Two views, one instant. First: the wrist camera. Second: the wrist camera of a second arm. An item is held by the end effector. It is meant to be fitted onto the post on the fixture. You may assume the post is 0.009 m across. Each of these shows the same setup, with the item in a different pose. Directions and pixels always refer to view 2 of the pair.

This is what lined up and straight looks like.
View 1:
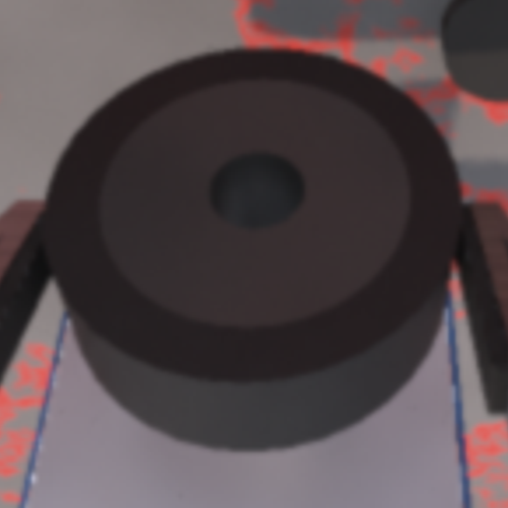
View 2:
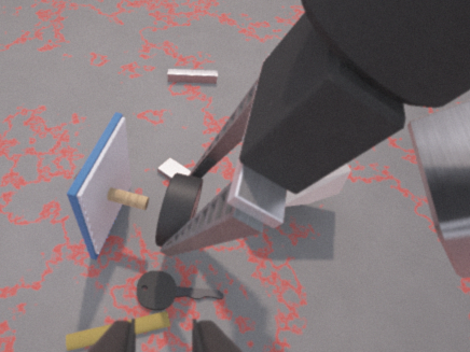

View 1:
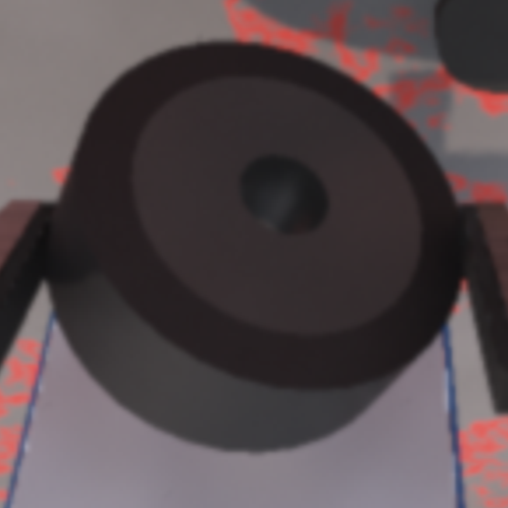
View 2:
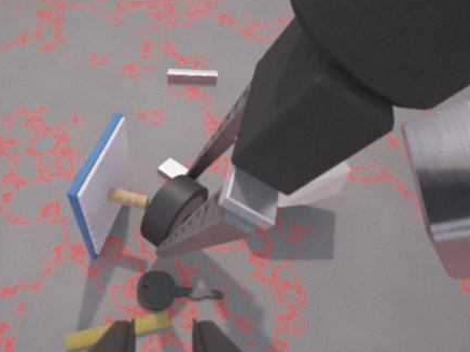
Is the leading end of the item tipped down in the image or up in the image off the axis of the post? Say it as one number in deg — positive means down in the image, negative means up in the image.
-18
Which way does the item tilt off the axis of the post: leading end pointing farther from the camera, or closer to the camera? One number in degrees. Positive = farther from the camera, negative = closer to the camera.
13
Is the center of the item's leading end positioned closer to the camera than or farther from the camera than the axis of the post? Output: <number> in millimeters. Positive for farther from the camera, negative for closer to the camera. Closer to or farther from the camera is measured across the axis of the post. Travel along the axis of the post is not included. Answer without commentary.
1
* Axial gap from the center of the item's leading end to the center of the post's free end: 12 mm

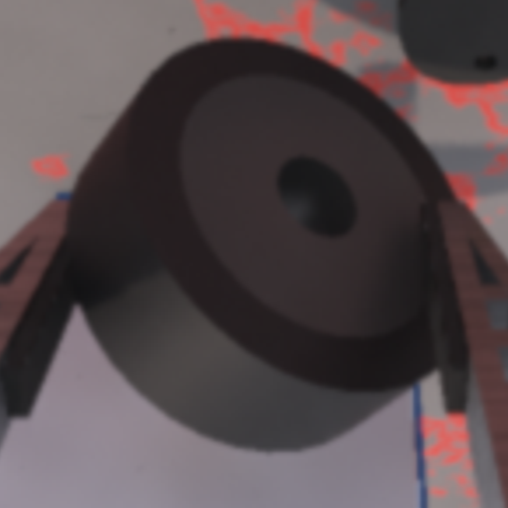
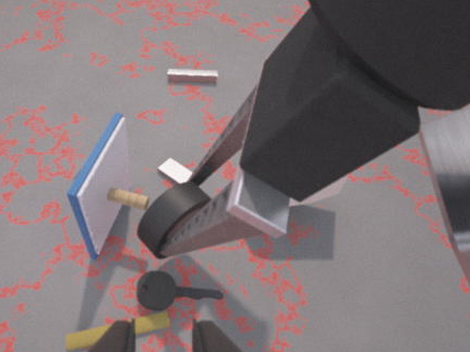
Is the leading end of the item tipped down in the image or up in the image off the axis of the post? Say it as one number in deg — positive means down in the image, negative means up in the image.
-28
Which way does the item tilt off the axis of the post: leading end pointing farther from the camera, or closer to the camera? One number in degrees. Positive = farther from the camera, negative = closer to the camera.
18
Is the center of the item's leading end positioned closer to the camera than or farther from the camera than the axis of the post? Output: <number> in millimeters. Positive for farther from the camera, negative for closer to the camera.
-6
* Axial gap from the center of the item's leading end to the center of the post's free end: 15 mm

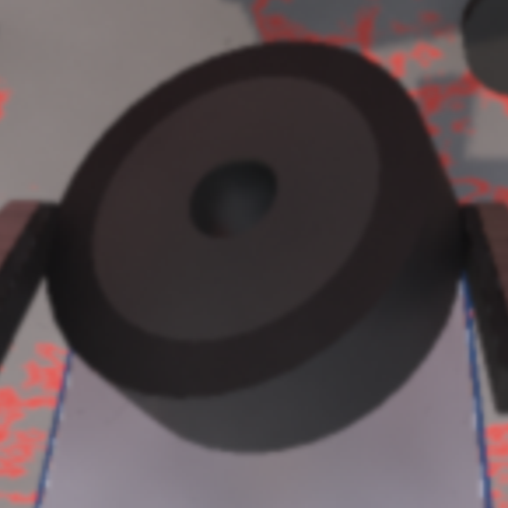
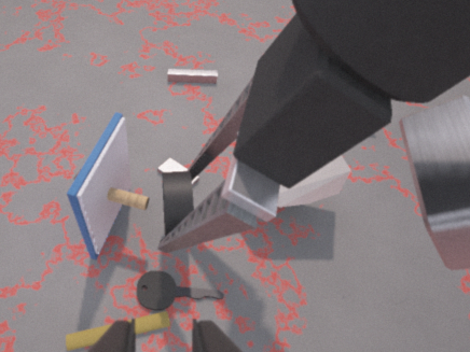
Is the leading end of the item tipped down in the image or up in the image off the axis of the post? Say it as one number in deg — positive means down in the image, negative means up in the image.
18
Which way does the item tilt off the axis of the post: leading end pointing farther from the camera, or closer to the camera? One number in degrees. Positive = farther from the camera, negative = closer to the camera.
-9
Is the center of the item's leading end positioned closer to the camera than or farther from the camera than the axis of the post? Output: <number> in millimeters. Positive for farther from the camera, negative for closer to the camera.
1
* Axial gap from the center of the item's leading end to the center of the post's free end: 12 mm

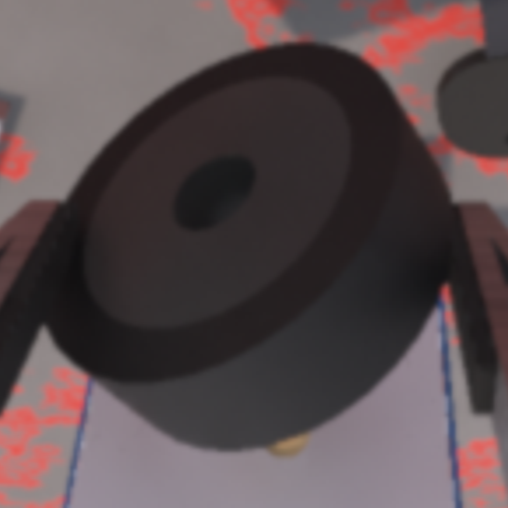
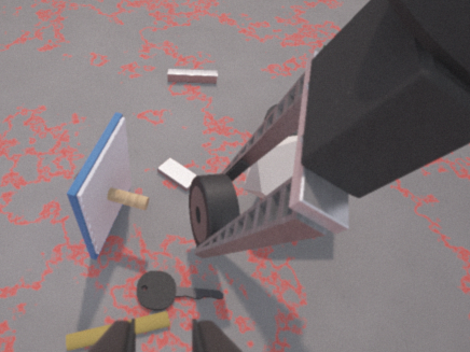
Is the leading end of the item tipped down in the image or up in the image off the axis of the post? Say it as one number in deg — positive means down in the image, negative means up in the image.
20
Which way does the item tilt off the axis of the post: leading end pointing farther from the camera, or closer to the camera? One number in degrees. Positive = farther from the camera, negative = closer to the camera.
-18
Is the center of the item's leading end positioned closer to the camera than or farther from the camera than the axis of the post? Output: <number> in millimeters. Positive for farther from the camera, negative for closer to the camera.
-5
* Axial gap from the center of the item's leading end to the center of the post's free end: 35 mm

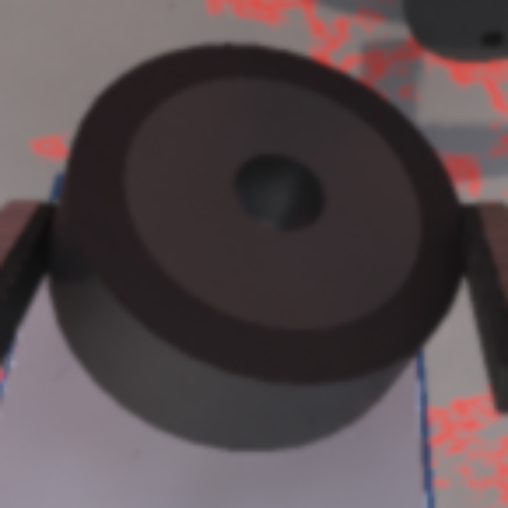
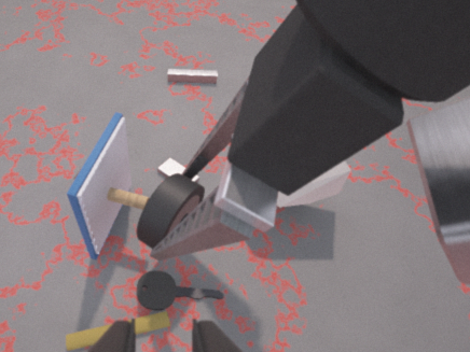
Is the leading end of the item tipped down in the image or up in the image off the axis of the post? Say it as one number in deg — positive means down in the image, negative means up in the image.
-15
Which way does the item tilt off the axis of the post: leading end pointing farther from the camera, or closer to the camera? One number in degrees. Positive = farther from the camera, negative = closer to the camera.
10
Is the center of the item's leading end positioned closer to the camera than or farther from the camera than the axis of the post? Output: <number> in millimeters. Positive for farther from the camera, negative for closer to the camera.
-7
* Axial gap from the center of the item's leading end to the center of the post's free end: 10 mm
